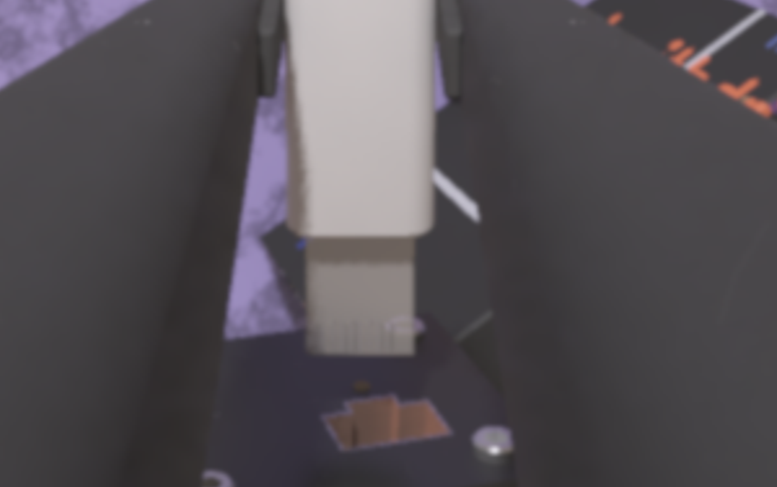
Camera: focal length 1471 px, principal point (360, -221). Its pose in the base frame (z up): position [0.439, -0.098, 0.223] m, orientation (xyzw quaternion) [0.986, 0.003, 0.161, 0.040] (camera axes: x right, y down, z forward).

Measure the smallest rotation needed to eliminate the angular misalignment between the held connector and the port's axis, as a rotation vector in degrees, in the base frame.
[-4, 0, -3]

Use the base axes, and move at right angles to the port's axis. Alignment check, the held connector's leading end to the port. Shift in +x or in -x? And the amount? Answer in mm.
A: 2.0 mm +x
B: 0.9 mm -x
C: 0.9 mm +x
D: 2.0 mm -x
A

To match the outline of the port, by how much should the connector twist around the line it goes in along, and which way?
Anticlockwise, 18°.

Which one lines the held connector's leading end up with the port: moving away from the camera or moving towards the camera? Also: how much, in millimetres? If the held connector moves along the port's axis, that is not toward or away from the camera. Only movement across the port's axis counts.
2.9 mm towards

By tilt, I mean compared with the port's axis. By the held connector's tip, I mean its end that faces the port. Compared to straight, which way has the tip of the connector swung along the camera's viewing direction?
Away from the camera

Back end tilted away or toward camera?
toward

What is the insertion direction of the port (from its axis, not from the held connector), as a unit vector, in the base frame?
[0.00, -1.00, 0.00]

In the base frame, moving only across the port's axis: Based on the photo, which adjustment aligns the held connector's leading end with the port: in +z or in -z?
+z

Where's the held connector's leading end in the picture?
(360, 339)

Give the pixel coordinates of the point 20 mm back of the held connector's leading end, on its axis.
(360, 170)

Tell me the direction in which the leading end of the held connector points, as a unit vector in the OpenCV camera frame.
[0.00, 0.99, 0.16]

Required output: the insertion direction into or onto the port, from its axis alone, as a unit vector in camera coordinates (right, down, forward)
[-0.02, 1.00, 0.08]

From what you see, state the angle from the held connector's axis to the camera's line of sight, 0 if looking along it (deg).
60

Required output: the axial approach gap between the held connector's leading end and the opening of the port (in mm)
8.2

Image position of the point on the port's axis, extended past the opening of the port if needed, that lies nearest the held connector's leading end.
(387, 352)

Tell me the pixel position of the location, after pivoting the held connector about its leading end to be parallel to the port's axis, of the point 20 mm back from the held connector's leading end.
(363, 164)

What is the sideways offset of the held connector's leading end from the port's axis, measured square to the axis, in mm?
4.2
